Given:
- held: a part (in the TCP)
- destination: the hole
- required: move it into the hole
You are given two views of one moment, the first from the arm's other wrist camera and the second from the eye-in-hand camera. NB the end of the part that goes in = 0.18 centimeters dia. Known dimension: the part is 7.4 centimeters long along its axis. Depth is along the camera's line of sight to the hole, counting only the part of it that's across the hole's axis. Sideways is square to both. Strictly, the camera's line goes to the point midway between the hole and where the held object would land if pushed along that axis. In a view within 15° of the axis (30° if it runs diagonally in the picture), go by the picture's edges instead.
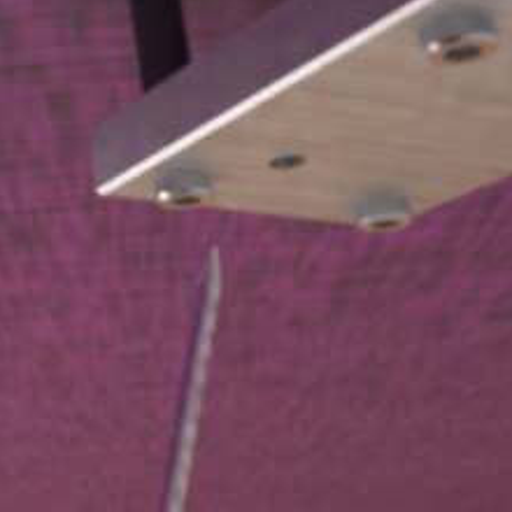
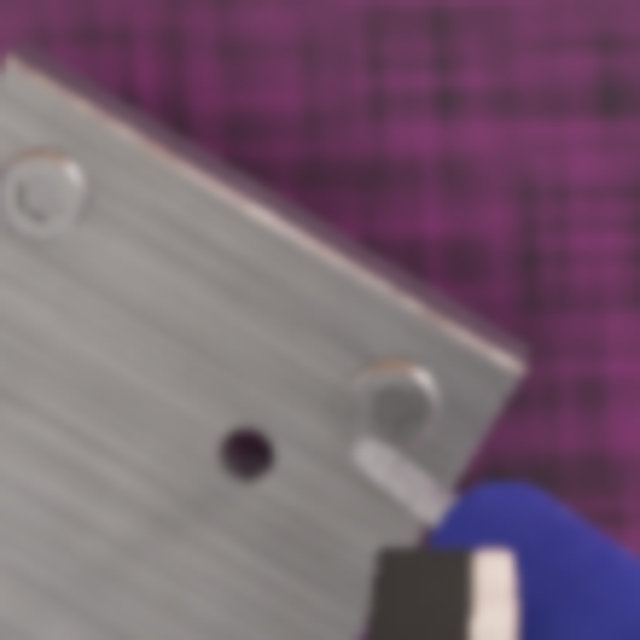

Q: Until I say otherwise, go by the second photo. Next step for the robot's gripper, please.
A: Swing the part's tail end 18° left and 10° away from the camera, pivoting on its leading end. Shift the part 5.5 mm left and 4.7 mm away from the camera. Then push it straight in.

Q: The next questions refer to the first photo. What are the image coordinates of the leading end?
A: (216, 246)

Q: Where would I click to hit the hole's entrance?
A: (287, 162)

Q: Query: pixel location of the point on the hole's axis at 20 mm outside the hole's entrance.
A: (346, 440)

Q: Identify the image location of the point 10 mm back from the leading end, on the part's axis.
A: (192, 378)

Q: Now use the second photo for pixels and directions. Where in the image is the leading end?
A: (356, 444)

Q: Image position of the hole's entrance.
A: (246, 454)

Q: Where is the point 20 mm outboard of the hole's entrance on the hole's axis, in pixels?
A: (199, 555)

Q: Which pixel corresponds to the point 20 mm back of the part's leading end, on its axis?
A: (461, 526)

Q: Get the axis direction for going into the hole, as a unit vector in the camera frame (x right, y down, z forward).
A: [-0.02, -0.36, 0.93]

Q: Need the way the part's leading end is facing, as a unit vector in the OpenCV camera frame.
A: [-0.37, -0.30, 0.88]

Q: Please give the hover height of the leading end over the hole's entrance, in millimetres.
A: 5.6

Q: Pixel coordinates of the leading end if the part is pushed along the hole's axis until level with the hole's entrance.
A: (364, 418)

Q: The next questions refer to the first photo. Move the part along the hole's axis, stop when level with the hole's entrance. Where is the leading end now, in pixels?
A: (204, 176)
